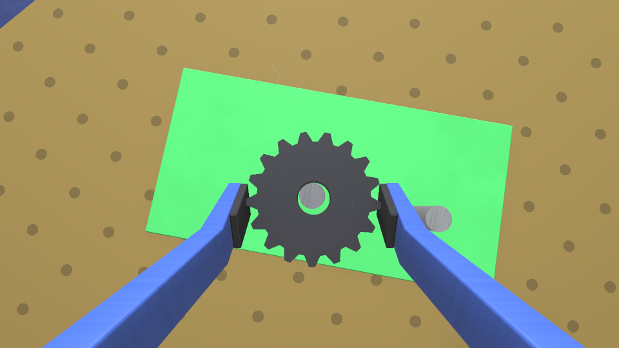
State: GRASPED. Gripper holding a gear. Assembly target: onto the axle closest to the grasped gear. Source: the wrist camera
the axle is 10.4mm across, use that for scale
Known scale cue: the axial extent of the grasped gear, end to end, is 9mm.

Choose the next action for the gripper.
Shift the gear 1 mm left and 2 mm up in the image. Then guide it straight on.
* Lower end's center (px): [313, 198]
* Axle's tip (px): [312, 195]
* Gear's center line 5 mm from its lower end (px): [313, 198]
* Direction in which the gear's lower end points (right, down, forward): [0.00, 0.11, 0.99]

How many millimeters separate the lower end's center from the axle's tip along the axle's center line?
Unclear when looking along the axis: probably 11 to 25 mm. A look from the side would help.
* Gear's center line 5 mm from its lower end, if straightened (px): [313, 198]
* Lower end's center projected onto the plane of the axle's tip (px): [313, 199]
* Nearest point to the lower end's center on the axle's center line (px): [312, 193]
